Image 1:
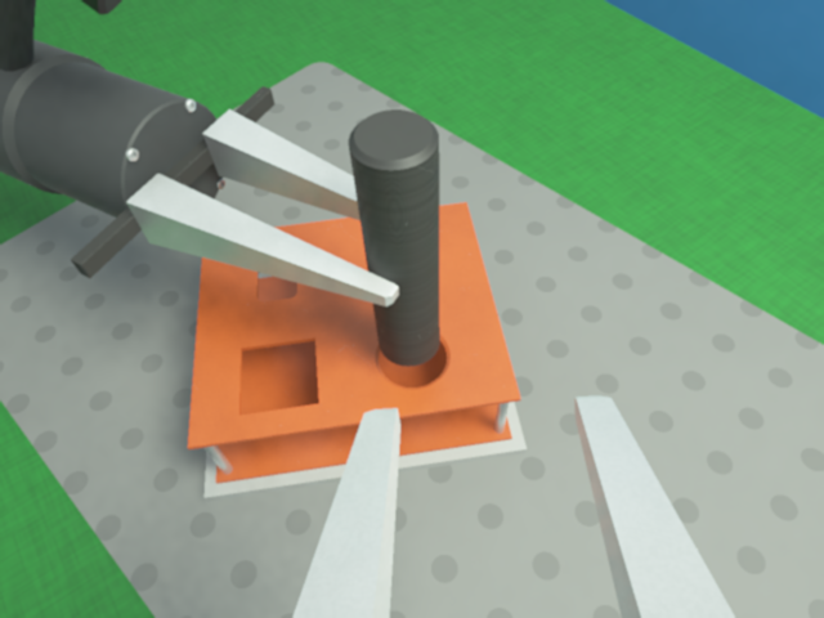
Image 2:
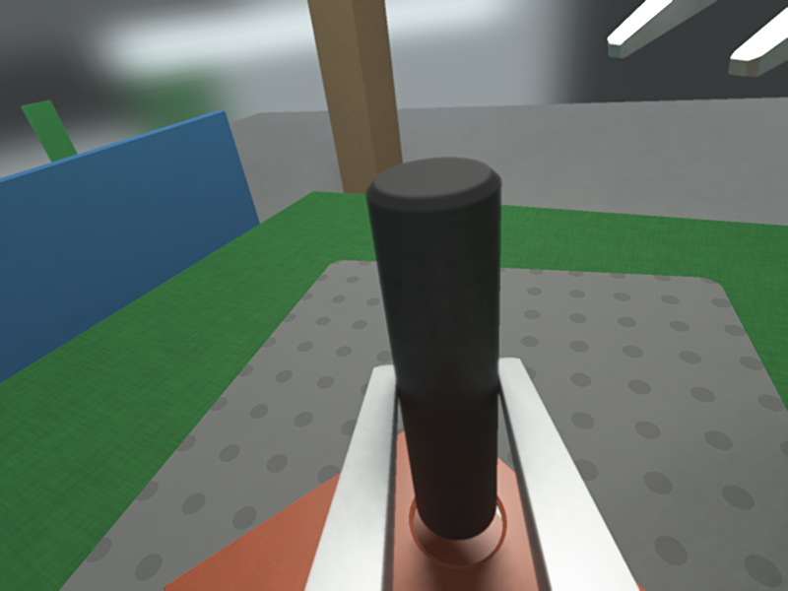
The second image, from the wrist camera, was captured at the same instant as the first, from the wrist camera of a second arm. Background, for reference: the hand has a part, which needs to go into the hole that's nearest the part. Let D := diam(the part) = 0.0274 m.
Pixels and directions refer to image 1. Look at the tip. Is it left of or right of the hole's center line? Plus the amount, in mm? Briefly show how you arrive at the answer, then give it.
Tip at [409, 342], hole at [412, 356]
Gap along the axis ≈ 10.8 mm
Pushed straight in, it lands at [410, 355]
Its miss has a component of 2.2 px left
Scale that way ≈ 2.17 px/mm
Offset = 2.2 / 2.17 = 1.0 mm
So: left, 1.0 mm
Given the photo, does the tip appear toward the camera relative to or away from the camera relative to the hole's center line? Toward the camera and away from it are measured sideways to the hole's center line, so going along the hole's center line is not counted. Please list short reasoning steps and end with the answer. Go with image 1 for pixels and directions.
Image 1: tip at [409, 342], hole at [412, 356]
Image 2: tip at [456, 503], hole at [457, 516]
Let g be the gap along the axis, d the offset away from image 1's camera, and s the offset to the right in image 1
s ≈ -1.0 mm
In image 1 it looks 6.2 mm out along the axis: 0.52 g + 0.85 d = 6.2
In image 2 it looks 4.3 mm out along the axis: 0.49 g - 0.47 d + 0.73 s = 4.3
Solving: g = 10.9 mm, d = 0.6 mm
So: away
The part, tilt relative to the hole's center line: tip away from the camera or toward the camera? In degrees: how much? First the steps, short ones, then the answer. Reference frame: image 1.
If it were straight, the part would be seen about 33° from end-on
It's seen about 33° from end-on
Its top leans 33 - 33 = 0°
So: 0°
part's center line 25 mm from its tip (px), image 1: [406, 309]
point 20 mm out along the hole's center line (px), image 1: [410, 331]
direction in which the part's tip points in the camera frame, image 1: [0.04, 0.58, 0.81]
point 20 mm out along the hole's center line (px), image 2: [454, 483]
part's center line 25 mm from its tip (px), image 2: [452, 457]
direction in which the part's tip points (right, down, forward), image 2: [0.12, 0.83, 0.54]
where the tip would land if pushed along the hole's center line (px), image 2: [457, 520]
